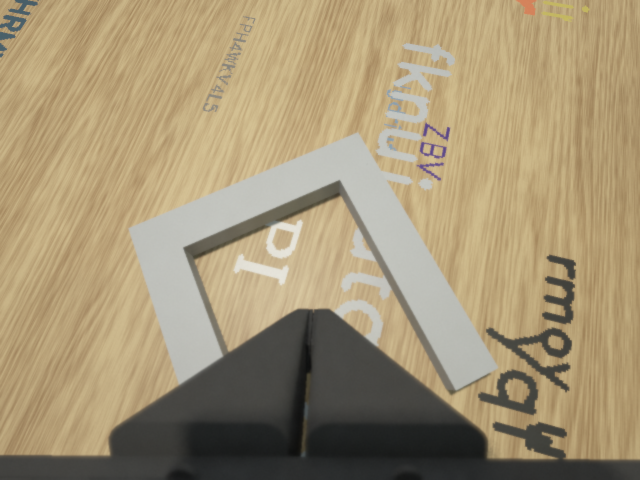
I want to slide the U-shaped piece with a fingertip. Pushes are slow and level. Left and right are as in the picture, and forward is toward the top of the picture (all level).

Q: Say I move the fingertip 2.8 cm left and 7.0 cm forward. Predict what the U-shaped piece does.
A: It slides along with almost no turn.

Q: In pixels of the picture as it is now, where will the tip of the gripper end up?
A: (249, 155)

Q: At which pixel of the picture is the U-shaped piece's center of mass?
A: (290, 271)
